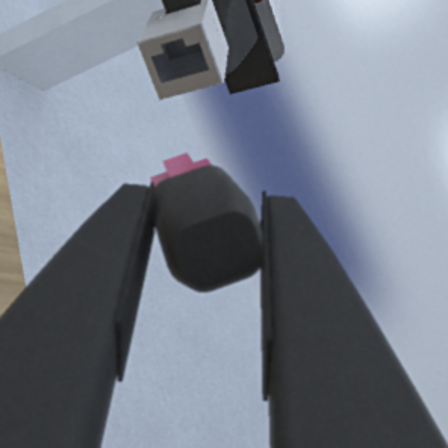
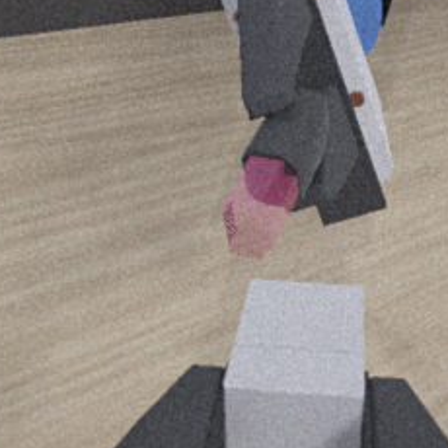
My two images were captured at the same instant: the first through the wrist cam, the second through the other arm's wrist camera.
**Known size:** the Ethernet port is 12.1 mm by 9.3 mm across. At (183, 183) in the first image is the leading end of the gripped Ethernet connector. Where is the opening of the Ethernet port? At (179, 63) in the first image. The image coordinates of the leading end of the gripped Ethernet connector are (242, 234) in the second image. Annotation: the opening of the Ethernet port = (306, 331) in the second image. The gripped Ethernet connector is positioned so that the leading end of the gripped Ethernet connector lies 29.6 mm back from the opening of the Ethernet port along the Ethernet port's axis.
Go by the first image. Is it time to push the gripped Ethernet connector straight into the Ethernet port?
No. Swing the gripped Ethernet connector's rear end 9 degrees left and 23 degrees away from the camera, pivoting on its tip. Move the gripped Ethernet connector 6.9 mm left and 11.4 mm toward the camera. Then guide it straight in.
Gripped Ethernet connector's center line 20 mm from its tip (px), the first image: (198, 213)
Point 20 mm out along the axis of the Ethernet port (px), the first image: (168, 101)
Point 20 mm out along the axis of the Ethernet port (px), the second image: (313, 263)
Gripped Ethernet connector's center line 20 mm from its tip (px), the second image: (279, 164)
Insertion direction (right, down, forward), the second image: [-0.14, 0.33, -0.94]
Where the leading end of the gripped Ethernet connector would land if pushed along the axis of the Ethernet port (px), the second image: (213, 326)
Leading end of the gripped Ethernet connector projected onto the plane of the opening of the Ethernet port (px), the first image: (197, 113)
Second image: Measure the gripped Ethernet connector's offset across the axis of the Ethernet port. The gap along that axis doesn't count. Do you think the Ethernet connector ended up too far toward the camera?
No
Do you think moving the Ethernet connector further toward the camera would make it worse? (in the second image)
No
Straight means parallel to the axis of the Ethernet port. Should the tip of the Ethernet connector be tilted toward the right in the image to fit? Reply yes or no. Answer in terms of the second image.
yes
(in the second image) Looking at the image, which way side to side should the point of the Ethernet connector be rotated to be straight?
Right
